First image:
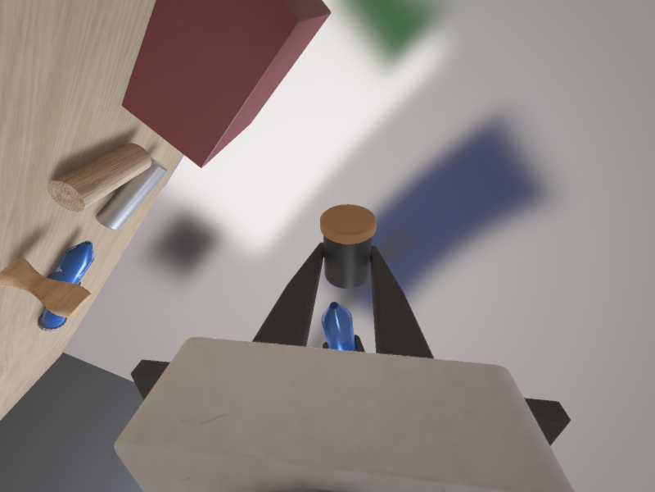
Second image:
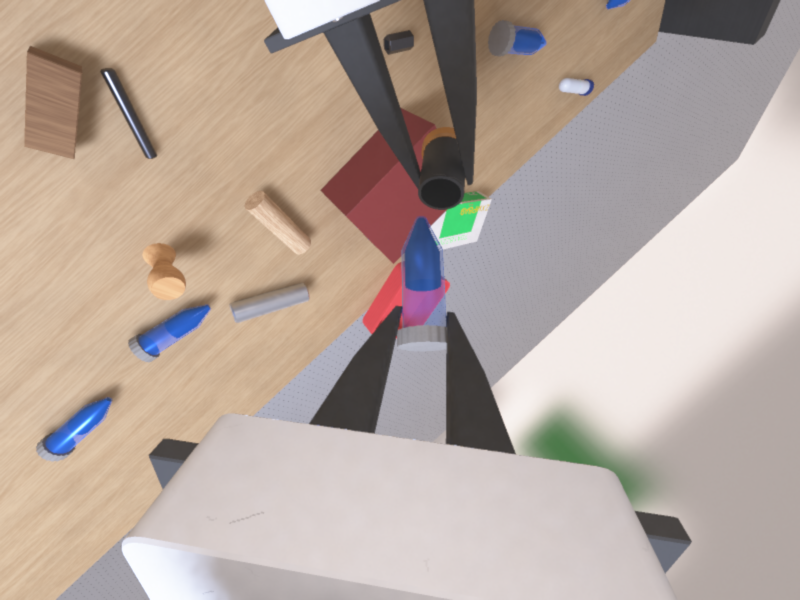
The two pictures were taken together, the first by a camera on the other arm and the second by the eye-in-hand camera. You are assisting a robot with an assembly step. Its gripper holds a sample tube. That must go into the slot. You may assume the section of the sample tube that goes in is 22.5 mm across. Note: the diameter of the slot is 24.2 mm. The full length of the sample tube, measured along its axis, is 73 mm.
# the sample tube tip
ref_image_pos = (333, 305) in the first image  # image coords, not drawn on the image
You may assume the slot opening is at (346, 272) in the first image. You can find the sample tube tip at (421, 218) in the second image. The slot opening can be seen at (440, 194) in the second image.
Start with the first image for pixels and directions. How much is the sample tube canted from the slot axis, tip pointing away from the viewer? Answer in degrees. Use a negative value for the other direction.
-10.7
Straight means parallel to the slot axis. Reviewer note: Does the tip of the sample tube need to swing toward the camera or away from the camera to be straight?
The tip needs to swing 10.7° away from the camera.
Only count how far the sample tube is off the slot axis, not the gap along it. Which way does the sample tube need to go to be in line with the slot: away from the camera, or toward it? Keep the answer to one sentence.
It needs to go away from the camera.
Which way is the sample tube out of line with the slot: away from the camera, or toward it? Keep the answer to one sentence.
It is out of line toward the camera.
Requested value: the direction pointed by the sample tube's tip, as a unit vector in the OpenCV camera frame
[-0.12, -0.67, -0.74]
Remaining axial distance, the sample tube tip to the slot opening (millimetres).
23.3 mm
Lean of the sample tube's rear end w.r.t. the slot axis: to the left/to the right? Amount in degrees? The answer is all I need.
5.2° right
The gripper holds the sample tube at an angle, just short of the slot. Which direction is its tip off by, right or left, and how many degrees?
Left, 5.2 degrees
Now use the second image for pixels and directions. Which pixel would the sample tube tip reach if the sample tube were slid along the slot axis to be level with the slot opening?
(425, 187)
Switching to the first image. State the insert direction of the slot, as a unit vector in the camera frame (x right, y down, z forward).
[-0.02, -0.79, -0.61]
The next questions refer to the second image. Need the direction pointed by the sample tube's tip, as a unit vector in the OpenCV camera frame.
[-0.01, -0.95, 0.30]
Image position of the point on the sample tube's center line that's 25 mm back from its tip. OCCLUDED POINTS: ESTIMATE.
(422, 259)
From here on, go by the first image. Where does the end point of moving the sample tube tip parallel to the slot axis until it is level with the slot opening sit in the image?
(333, 280)
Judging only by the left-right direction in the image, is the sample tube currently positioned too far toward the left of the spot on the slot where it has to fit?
Yes
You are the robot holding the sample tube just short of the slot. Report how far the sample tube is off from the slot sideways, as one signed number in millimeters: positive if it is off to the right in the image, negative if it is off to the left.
-7.9 mm
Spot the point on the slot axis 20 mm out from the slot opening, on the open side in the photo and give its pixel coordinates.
(345, 294)
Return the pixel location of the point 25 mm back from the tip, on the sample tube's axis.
(337, 322)
